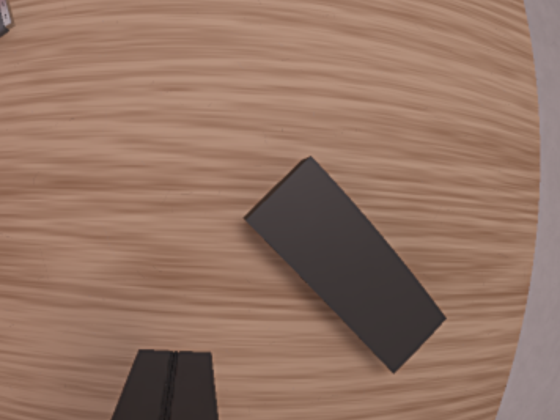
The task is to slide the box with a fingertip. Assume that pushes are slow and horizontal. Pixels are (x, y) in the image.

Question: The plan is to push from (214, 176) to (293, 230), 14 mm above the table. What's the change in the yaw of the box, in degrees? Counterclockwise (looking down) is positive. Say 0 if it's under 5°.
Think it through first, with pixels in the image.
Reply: In the image, it goes mostly right.
The center of mass is at (352, 271).
The push's line passes through the center of mass.
Pushing right, through the center of mass, slides it with almost no turn.
Answer: 0
